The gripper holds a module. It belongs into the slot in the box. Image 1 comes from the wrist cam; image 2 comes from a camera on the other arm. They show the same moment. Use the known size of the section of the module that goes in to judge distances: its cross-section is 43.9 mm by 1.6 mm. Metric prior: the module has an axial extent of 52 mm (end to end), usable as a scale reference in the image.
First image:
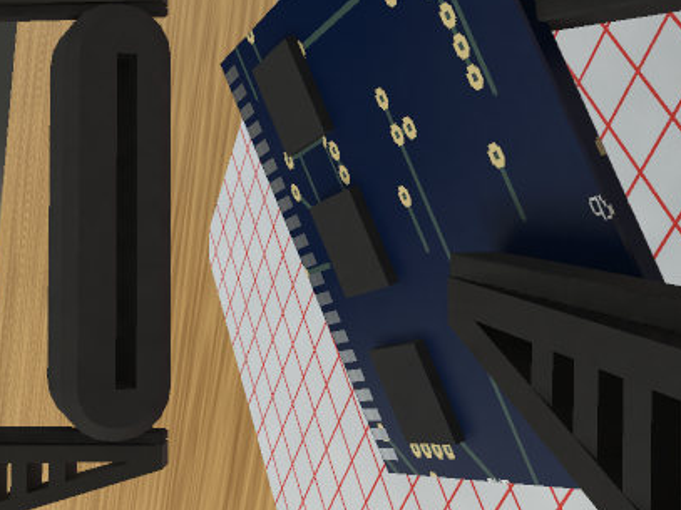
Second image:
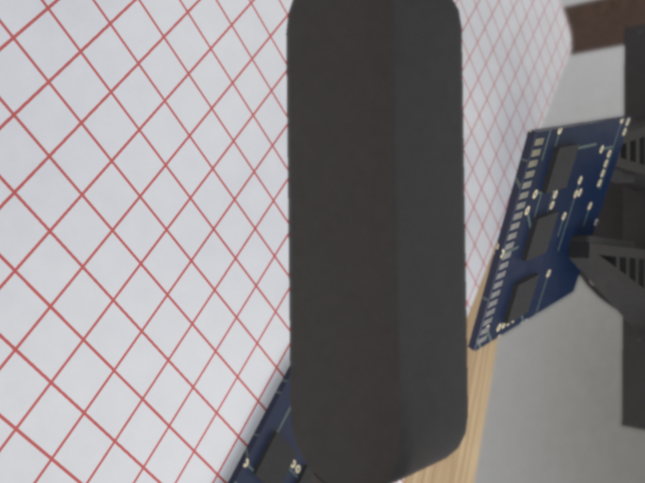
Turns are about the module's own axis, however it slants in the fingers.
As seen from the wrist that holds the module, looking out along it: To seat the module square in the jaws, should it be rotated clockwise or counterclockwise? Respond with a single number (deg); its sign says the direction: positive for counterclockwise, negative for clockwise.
-20.2
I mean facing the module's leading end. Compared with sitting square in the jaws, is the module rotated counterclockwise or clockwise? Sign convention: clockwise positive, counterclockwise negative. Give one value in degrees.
20.2
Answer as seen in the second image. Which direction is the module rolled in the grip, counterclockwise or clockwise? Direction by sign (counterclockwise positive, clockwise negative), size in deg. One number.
-20.2
